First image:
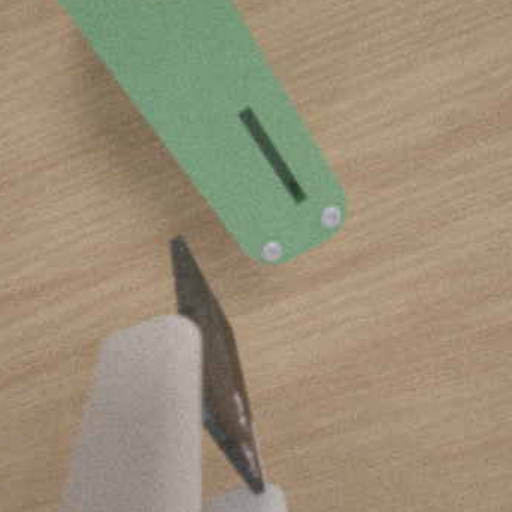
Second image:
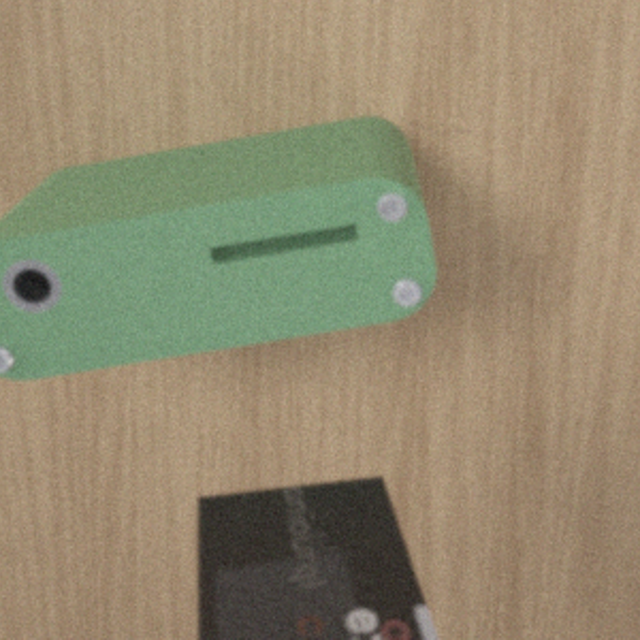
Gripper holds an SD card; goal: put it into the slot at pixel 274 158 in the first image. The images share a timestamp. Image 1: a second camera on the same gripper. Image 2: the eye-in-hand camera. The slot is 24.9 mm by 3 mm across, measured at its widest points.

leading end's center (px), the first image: (203, 287)
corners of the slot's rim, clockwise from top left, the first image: (237, 114), (249, 106), (308, 198), (296, 205)
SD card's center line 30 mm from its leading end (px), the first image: (230, 440)
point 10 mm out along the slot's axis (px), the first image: (279, 174)
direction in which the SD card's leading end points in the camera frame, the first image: [-0.11, -0.65, 0.76]
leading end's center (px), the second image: (292, 491)
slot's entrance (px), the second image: (284, 244)
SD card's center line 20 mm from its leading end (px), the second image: (314, 624)
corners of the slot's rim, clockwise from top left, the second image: (209, 248), (355, 223), (358, 240), (213, 264)
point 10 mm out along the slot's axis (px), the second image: (278, 271)
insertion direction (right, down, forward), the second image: [-0.01, -0.28, 0.96]
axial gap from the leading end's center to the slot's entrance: 35 mm
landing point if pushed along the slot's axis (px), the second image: (307, 342)
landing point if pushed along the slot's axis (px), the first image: (203, 205)
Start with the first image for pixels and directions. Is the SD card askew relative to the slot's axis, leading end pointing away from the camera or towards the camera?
towards
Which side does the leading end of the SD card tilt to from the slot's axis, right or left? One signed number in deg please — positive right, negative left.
-5
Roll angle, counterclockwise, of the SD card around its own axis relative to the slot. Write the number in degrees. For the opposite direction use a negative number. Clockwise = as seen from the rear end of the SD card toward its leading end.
-12
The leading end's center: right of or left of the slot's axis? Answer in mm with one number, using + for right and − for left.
-17
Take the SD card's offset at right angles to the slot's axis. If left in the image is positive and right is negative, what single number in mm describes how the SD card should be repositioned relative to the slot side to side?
-17 mm
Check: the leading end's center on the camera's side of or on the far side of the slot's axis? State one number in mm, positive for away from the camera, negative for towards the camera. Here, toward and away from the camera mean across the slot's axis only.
8
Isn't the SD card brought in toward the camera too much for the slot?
No
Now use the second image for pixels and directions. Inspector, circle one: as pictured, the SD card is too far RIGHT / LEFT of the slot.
Right
